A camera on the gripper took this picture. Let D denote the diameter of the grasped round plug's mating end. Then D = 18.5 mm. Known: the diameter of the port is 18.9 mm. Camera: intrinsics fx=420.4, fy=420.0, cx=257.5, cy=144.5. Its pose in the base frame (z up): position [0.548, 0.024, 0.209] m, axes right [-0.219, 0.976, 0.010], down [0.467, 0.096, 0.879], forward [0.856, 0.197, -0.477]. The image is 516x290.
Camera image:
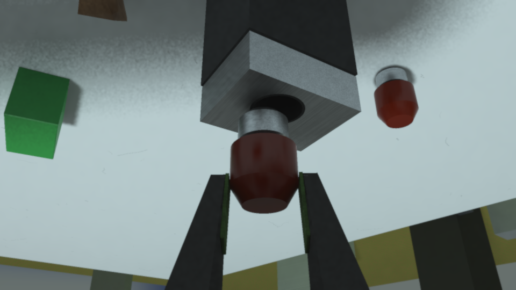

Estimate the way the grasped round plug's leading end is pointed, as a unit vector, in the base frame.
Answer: [0.00, 0.00, -1.00]
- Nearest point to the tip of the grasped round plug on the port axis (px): (277, 115)

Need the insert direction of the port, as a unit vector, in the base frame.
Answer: [0.00, 0.00, -1.00]
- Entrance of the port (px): (277, 110)
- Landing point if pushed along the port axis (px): (262, 110)

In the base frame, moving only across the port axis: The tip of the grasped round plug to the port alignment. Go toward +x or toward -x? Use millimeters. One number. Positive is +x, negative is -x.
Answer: -1.7
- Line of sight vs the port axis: 57°
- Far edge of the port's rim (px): (277, 123)
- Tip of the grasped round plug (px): (262, 116)

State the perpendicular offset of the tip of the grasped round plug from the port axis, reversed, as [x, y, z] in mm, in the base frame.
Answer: [-1.7, 5.2, 0.0]
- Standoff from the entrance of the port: 2.5 mm
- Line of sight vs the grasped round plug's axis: 58°
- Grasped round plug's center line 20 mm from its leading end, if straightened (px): (263, 164)

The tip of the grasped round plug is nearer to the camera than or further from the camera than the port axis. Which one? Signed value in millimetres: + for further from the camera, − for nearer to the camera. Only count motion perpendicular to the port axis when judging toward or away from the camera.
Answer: +0.3
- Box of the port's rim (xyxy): [252, 95, 302, 123]
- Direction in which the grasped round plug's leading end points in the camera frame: [-0.01, -0.88, 0.48]

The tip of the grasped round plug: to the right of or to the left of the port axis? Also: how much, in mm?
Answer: Left, 5.5 mm

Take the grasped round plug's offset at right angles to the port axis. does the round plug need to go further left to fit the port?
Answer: no
